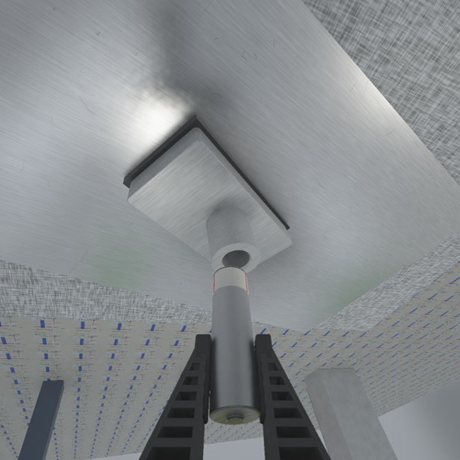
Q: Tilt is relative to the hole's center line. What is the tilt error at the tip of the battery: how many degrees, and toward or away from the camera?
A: 6° away from the camera

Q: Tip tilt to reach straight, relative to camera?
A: 6° toward the camera.

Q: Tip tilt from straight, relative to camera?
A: 6° away from the camera.

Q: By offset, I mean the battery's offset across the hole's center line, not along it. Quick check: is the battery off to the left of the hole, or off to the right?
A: It's off to the left.

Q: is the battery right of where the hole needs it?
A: no

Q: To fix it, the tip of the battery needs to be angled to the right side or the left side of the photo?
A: It needs to be angled to the left side.

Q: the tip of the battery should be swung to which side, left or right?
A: left

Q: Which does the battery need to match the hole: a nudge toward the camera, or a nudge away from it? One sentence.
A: It needs a nudge away from the camera.
